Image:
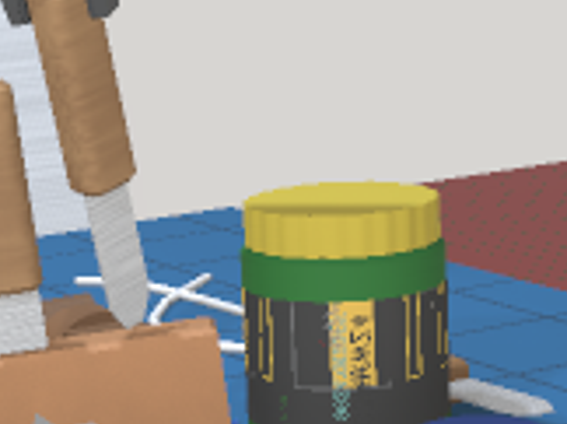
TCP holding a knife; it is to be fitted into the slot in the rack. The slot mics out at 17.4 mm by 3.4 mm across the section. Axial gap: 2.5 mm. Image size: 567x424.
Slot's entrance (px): (158, 329)
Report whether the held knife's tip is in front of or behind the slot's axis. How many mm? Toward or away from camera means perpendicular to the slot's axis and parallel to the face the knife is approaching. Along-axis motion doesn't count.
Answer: Can't tell exactly from this view: probably between 2 mm in front and 17 mm behind. I'd look again from closer, or from another side.
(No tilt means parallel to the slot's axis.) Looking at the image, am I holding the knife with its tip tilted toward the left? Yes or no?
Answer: No
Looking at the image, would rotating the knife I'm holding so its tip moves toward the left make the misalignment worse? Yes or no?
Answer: No
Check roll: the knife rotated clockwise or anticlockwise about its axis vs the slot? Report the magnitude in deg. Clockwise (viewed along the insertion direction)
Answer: Can't tell exactly from this view: probably between 31° anticlockwise and 62° anticlockwise. I'd look again from closer, or from another side.
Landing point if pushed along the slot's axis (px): (136, 332)
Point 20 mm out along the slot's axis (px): (148, 262)
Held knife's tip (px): (135, 324)
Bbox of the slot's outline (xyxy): [128, 323, 188, 335]
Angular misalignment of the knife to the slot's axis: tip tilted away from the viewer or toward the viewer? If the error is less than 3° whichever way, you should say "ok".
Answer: Away
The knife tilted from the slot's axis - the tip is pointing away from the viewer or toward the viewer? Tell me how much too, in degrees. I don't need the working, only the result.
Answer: Away, 11°
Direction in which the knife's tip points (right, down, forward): [0.22, 0.89, 0.39]
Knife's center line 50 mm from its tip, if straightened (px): (109, 154)
